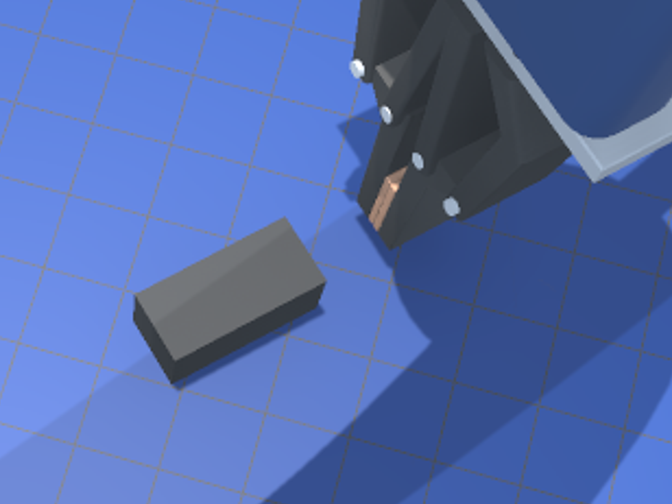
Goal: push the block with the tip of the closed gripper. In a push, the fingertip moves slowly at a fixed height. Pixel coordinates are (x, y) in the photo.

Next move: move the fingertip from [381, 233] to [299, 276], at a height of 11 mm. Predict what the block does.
It slides along with almost no turn.
